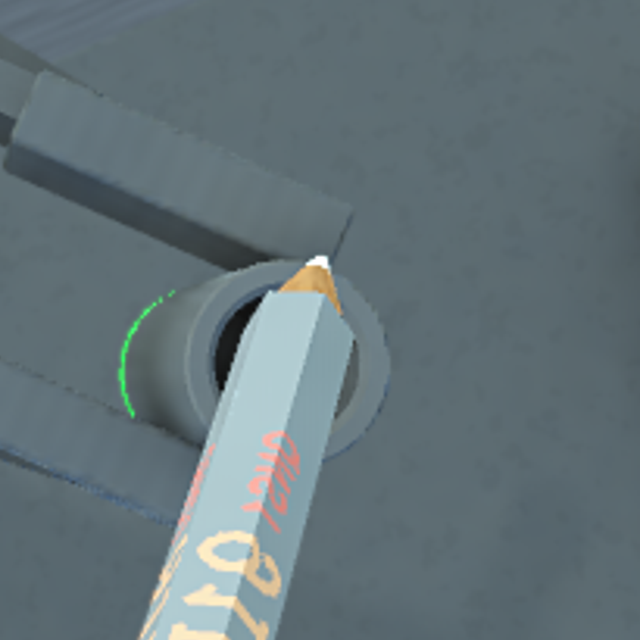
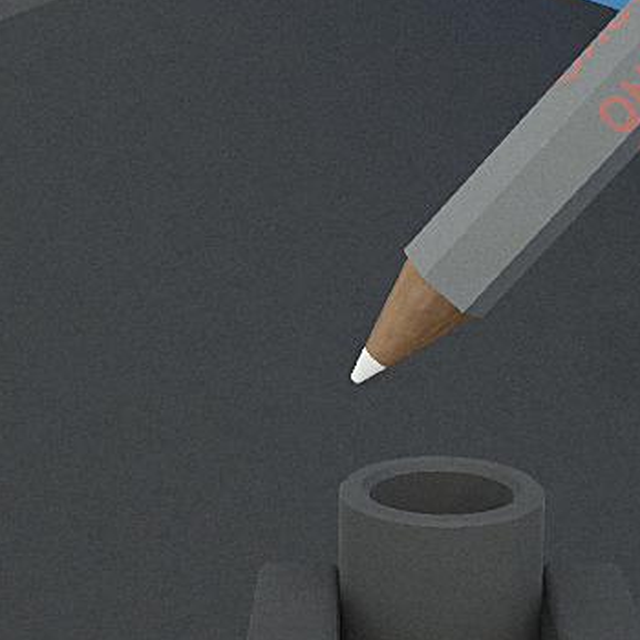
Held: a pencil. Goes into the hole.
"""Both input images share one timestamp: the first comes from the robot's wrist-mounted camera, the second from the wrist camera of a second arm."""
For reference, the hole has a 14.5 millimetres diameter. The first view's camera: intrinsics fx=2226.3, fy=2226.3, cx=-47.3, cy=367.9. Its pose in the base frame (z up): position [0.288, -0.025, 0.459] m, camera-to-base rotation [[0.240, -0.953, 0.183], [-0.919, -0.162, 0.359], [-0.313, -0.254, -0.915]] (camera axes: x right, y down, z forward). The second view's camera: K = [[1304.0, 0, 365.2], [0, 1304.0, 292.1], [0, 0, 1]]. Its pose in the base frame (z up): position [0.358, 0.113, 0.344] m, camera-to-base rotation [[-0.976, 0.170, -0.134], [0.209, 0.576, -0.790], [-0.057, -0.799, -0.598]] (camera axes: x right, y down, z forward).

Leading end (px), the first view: (320, 260)

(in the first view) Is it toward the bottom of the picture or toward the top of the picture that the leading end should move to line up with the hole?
Down
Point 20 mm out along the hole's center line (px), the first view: (339, 358)

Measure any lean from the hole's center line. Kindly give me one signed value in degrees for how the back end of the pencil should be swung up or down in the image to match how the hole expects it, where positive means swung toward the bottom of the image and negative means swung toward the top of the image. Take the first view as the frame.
-34.4°

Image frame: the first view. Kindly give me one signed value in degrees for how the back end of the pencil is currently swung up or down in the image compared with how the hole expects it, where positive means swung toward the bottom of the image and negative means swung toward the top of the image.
+34.4°
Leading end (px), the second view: (354, 379)
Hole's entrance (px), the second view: (441, 486)
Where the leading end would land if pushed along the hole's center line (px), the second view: (354, 498)
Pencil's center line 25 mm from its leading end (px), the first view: (275, 412)
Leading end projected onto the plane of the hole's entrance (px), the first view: (292, 268)
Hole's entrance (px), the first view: (289, 364)
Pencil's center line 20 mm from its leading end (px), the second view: (496, 226)
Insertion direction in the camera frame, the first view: [-0.07, 0.02, 1.00]
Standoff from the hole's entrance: 11.9 mm
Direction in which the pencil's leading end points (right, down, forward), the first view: [0.28, -0.55, 0.79]
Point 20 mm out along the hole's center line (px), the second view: (444, 290)

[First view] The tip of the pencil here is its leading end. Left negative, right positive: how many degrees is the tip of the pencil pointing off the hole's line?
19.8°

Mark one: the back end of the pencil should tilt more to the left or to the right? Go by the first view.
right
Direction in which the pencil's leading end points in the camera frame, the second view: [-0.66, 0.72, 0.22]
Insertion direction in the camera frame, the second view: [0.00, 0.98, 0.18]

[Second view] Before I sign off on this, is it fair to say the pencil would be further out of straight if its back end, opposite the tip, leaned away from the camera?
No

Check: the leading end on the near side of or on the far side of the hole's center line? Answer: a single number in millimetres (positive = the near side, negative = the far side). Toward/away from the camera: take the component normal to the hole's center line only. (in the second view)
3.7

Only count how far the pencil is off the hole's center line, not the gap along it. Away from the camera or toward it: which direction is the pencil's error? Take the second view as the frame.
Toward the camera.
